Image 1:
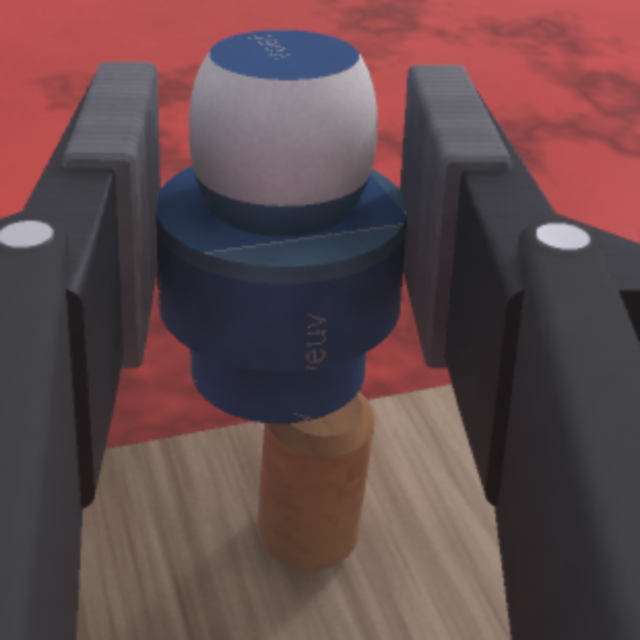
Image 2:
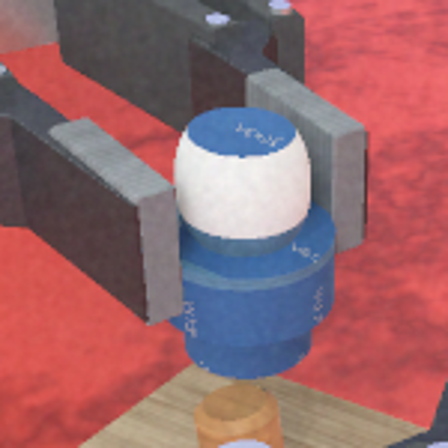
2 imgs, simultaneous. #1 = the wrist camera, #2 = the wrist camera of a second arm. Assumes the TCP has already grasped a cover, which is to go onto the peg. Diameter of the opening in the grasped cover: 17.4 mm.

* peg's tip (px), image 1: (321, 405)
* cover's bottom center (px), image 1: (278, 369)
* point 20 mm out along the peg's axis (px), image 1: (332, 296)
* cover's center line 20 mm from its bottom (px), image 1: (280, 242)
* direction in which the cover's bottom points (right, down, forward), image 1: [-0.02, 0.92, 0.39]
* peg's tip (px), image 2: (234, 401)
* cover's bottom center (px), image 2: (249, 341)
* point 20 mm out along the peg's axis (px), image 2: (219, 316)
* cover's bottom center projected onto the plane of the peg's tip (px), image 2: (255, 380)
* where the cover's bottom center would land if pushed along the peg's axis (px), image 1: (274, 419)
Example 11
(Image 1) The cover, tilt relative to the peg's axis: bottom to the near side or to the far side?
near side
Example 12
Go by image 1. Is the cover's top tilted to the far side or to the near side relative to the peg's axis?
far side
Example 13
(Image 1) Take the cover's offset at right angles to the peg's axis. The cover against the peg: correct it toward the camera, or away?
away
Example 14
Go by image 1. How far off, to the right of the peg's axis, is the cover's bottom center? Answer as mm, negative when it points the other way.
-6.5
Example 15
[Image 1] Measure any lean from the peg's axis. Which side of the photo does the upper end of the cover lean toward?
The left.
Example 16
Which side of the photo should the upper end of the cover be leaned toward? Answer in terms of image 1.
The right.
